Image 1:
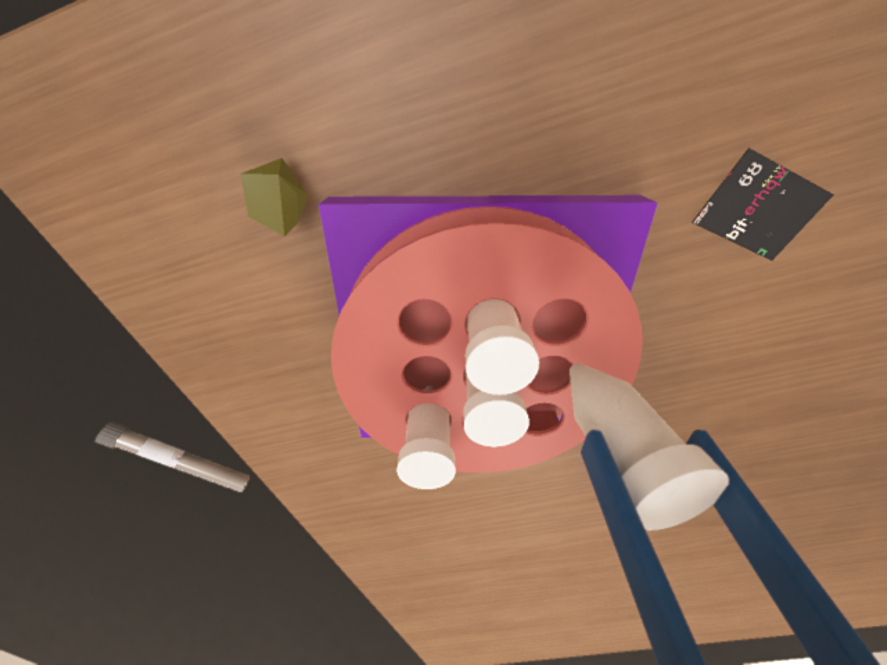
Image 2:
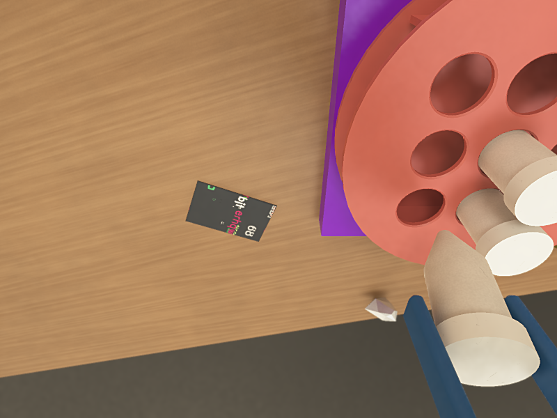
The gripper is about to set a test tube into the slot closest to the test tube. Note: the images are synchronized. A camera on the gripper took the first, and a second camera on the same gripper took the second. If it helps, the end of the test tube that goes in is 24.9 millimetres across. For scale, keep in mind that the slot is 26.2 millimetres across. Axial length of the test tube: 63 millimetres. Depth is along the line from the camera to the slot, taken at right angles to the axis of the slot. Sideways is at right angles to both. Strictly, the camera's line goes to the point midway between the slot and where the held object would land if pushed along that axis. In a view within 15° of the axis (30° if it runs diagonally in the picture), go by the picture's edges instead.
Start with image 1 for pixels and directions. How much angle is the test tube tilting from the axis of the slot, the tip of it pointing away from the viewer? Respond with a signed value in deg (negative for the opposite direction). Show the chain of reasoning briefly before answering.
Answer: If it were straight, the test tube would be seen about 42° from end-on
It's seen about 49° from end-on
Its rear end leans 49 - 42 = 7° away from the viewer, so its tip points toward the viewer
Final answer: -7
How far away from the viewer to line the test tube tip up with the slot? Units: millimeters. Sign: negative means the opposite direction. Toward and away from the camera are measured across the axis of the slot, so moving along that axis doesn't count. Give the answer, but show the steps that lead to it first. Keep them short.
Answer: Image 1: tip at (576, 368), slot at (560, 323)
Image 2: tip at (443, 234), slot at (421, 208)
Let g be the gap along the axis, d the offset away from image 1's camera, and s the offset to the right in image 1
s ≈ -3.0 mm
In image 1 it looks 20.9 mm out along the axis: 0.58 g + 0.82 d + 0.01 s = 20.9
In image 2 it looks 15.5 mm out along the axis: 0.7 g - 0.71 d - 0.04 s = 15.5
Solving: g = 27.9 mm, d = 5.8 mm
Final answer: -5.8
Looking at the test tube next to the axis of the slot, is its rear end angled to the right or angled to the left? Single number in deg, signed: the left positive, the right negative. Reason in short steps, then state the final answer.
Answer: Tip at (576, 368)
50 mm back along its center line: (651, 464)
If it were straight, that would be at (624, 465)
The difference has a component of 23.8 px to the right
At about 3.28 px/mm, that's 23.8 / 3.28 = 7.3 mm
Its rear end leans asin(7.3 / 50) = 8° that way, so its tip points to the left
Final answer: -8
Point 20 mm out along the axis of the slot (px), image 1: (572, 346)
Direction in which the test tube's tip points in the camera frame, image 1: [-0.18, -0.54, 0.82]
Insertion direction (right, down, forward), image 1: [0.00, -0.53, 0.85]
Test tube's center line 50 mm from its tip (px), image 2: (473, 328)
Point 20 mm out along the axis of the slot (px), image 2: (434, 233)
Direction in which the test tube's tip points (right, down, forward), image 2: [0.18, -0.60, 0.78]
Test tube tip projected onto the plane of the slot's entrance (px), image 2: (423, 199)
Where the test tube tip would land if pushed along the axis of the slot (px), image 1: (558, 334)
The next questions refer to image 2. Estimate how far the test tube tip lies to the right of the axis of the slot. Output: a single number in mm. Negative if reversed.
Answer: 3.4
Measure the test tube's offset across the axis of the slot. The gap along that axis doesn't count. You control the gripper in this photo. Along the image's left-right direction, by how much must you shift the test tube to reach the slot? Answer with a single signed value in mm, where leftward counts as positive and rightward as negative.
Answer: +3.4 mm
